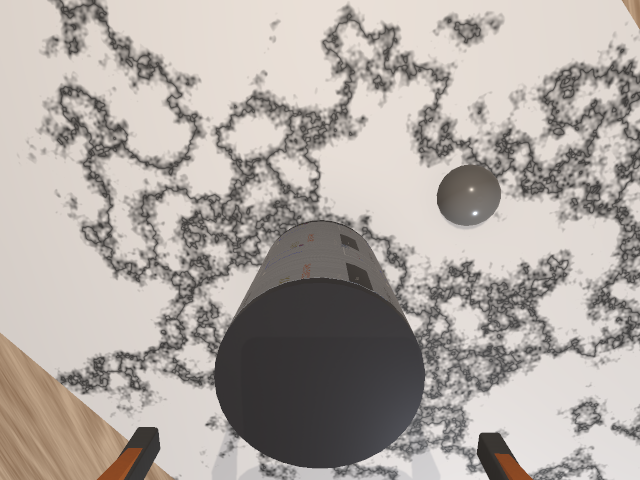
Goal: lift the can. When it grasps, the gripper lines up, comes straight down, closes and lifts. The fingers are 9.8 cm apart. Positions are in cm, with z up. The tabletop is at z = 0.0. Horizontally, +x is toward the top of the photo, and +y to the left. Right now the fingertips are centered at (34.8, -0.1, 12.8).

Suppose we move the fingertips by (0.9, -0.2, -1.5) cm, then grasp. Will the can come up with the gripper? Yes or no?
No

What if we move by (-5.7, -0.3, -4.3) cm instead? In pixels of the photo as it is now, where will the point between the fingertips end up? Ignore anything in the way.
(326, 473)

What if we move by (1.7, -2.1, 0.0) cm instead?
(388, 394)
